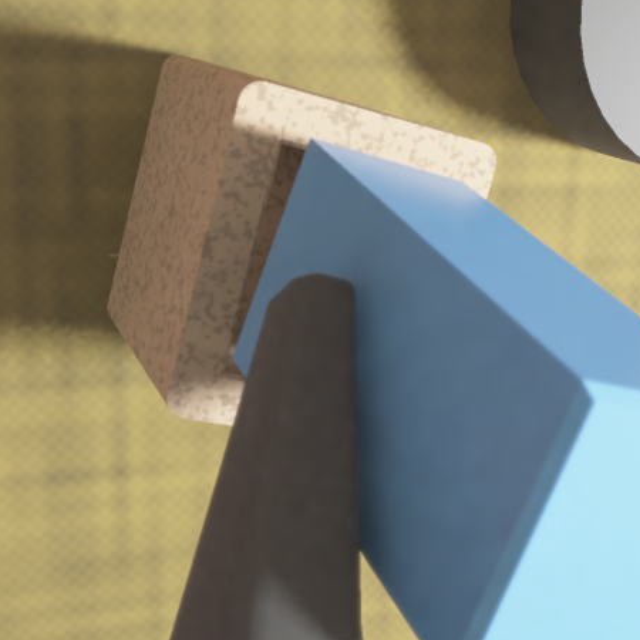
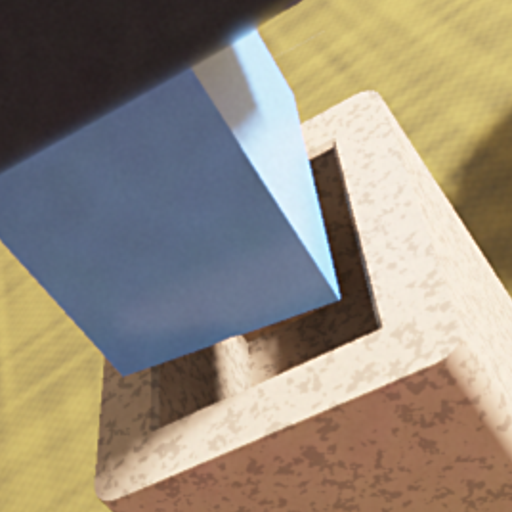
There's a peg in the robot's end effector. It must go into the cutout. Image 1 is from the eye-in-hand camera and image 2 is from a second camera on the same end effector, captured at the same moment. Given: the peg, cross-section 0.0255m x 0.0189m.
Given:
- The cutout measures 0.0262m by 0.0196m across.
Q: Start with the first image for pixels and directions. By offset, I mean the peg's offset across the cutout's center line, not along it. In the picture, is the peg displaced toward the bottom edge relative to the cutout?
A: No

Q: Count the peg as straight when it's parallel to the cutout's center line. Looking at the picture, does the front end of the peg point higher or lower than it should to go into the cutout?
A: higher

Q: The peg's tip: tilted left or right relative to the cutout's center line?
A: left

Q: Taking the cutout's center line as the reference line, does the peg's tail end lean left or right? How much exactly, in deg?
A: 2° right

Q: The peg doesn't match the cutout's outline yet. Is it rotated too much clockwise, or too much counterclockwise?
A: It's rotated too much clockwise.

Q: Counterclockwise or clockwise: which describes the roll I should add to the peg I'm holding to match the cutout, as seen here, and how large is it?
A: Counterclockwise, 2°.
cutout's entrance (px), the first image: [335, 278]
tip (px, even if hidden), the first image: [344, 265]
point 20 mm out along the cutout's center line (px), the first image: [400, 324]
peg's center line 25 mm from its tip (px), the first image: [442, 368]
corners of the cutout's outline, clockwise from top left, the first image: [283, 144], [443, 185], [383, 400], [225, 374]
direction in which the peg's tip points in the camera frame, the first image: [-0.42, -0.46, 0.78]
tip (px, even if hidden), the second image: [218, 232]
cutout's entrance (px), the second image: [250, 272]
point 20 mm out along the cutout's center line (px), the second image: [120, 106]
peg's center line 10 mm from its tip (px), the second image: [166, 159]
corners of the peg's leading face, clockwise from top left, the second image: [132, 179], [288, 112], [330, 301], [139, 369]
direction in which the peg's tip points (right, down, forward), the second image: [0.51, 0.66, 0.55]
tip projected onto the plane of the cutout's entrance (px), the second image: [240, 261]
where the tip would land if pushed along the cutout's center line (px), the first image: [334, 258]
